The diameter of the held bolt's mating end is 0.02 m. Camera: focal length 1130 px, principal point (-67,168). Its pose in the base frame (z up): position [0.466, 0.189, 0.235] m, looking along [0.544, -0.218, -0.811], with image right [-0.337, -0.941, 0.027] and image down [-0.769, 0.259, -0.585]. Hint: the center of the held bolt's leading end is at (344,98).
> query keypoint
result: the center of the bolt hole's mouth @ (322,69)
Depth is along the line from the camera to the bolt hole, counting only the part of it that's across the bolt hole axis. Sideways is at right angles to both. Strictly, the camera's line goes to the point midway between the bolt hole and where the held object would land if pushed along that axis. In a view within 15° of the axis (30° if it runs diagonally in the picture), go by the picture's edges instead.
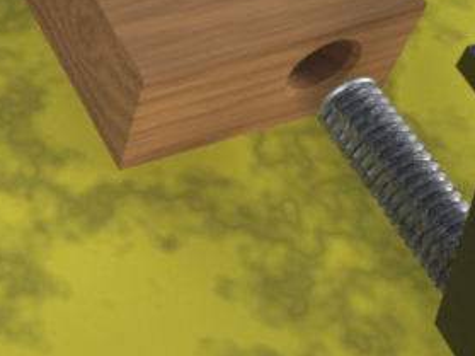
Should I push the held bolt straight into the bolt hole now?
Yes. It's lined up and straight, so guide it straight in.
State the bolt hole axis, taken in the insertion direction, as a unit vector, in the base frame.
[1.00, 0.00, 0.00]
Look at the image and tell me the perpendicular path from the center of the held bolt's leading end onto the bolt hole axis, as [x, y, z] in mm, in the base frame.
[0.0, 0.0, -0.3]
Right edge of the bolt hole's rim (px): (354,48)
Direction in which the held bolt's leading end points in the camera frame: [-0.34, -0.77, 0.54]
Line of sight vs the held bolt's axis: 64°
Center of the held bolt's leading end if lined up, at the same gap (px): (344,98)
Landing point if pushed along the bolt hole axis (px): (323,68)
